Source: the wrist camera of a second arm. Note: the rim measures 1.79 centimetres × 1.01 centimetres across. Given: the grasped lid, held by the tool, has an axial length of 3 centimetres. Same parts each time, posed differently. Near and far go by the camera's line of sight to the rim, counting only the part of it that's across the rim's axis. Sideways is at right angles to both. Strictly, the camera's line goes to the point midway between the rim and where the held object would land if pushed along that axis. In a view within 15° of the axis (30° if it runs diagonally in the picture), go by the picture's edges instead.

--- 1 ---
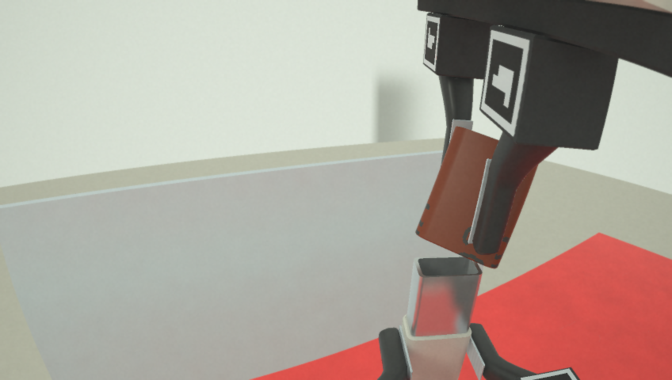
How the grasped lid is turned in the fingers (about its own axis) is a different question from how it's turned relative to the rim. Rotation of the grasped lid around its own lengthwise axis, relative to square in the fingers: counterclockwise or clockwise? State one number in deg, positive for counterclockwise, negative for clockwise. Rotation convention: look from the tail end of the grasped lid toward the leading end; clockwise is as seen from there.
-35
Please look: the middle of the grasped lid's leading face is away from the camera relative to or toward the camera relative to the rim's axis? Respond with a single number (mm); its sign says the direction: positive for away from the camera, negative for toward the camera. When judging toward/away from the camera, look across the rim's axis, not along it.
+0.7
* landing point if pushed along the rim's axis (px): (454,265)

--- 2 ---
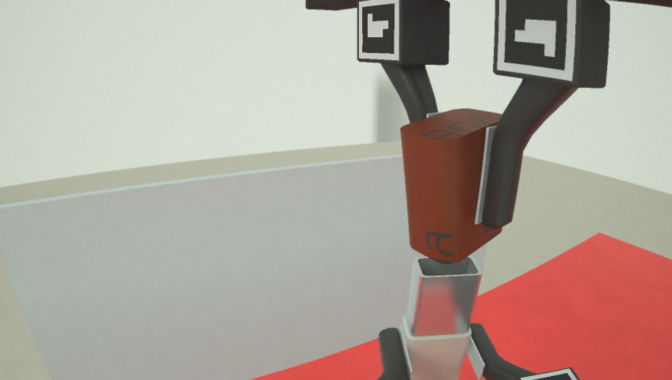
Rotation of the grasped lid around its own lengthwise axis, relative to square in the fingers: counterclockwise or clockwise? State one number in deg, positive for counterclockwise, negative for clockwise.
0
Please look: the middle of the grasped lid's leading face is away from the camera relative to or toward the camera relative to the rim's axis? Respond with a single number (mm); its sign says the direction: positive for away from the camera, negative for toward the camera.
-2.5
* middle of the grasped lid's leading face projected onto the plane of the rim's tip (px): (451,271)

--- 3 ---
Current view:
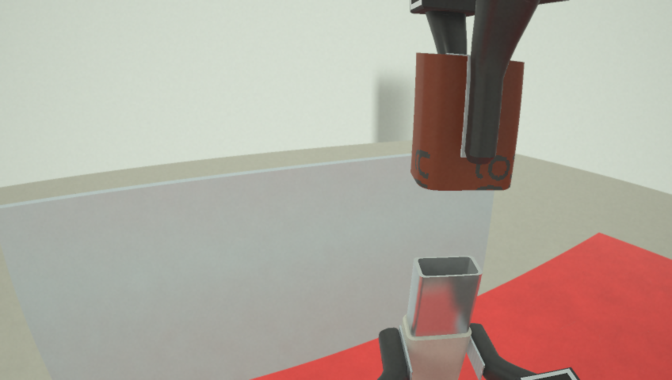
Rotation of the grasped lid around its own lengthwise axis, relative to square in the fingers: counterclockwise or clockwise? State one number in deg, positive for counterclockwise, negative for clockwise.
0
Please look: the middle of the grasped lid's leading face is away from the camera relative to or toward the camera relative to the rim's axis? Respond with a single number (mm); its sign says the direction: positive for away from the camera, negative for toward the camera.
0.0
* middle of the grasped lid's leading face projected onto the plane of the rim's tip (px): (447,266)

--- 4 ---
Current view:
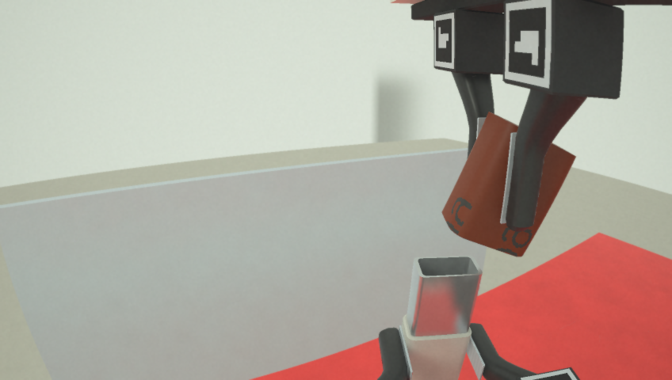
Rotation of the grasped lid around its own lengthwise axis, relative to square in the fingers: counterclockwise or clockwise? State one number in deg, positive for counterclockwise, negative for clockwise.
-7
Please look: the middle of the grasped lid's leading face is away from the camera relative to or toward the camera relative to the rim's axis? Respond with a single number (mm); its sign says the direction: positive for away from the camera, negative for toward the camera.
+3.7
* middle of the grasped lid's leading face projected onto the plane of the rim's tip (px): (476,263)
